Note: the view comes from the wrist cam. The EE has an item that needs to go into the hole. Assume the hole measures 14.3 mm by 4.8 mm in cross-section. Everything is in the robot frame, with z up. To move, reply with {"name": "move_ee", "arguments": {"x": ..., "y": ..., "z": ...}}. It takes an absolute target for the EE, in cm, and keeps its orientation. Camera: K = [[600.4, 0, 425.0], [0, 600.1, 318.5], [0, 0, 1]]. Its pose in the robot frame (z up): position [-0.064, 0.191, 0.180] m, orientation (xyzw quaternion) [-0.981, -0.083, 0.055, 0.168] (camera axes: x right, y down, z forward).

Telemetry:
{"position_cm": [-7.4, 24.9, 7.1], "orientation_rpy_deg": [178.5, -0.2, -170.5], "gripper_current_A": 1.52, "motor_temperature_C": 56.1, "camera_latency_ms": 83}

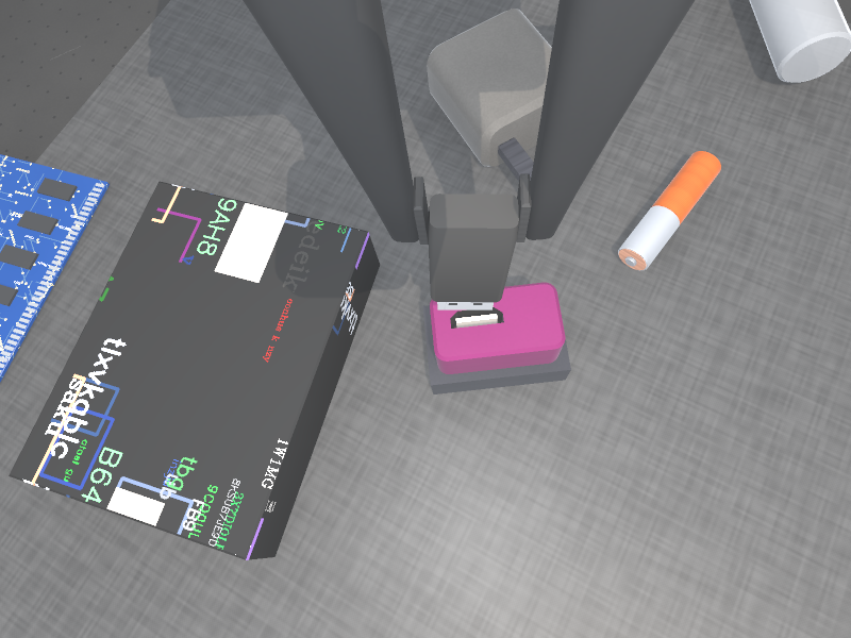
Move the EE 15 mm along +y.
{"name": "move_ee", "arguments": {"x": -7.4, "y": 26.4, "z": 7.1}}
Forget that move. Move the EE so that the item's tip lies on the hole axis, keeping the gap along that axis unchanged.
{"name": "move_ee", "arguments": {"x": -7.1, "y": 24.8, "z": 7.1}}
